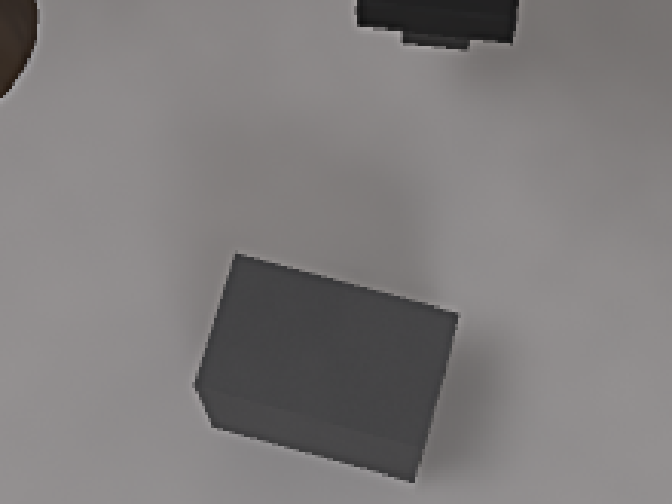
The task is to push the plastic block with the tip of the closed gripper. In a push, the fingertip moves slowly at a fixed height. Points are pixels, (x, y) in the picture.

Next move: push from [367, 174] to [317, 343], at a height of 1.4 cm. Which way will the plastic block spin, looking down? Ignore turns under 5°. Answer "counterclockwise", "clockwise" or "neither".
counterclockwise
